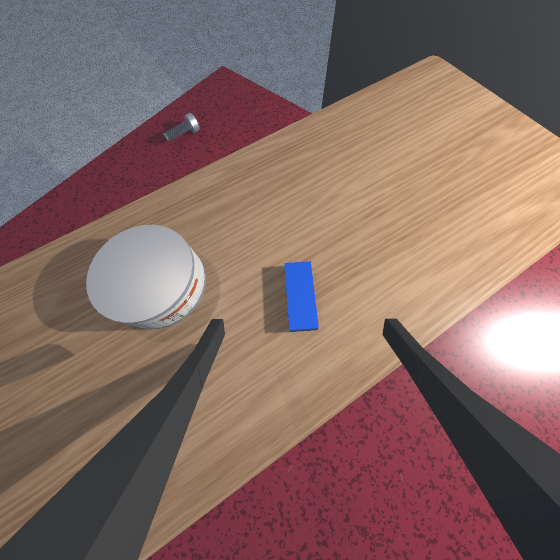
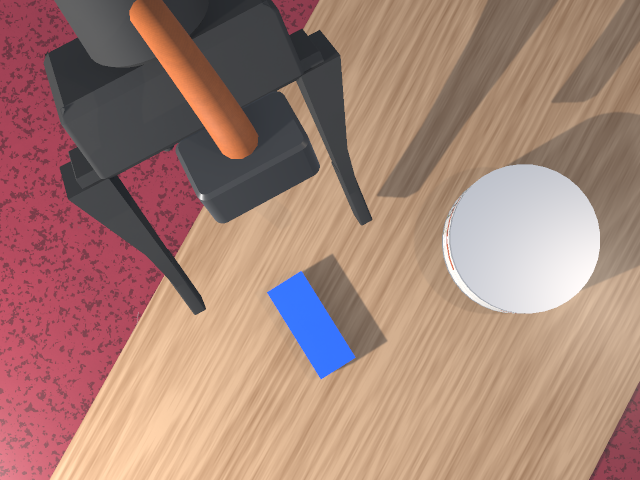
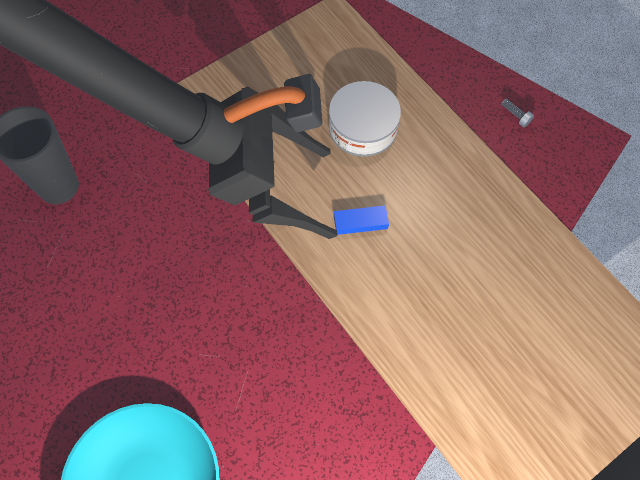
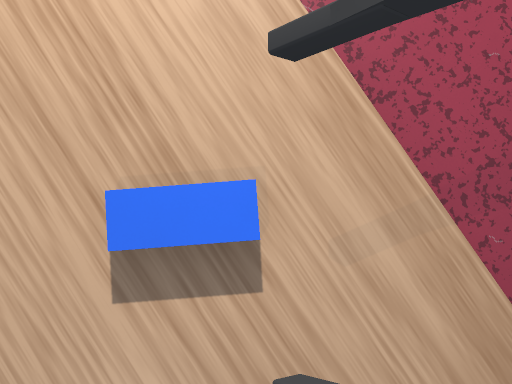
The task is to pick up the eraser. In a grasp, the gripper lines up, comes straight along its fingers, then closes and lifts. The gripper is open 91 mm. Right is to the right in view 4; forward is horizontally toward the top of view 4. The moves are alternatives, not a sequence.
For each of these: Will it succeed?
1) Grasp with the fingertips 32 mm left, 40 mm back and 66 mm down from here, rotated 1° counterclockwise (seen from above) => No.
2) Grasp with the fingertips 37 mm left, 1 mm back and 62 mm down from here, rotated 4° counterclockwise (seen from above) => Yes.
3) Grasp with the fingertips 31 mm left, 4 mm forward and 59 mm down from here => Yes.
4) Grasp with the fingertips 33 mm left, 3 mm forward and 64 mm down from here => Yes.
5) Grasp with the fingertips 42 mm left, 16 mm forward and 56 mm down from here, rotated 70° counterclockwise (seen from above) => No.
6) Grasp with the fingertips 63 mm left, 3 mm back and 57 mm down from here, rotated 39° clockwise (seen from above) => No.
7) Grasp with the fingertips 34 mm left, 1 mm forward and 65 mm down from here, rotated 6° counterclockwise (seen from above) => Yes.
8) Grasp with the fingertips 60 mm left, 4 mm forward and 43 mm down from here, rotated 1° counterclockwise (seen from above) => No.
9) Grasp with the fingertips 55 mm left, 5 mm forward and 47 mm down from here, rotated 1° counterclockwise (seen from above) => No.
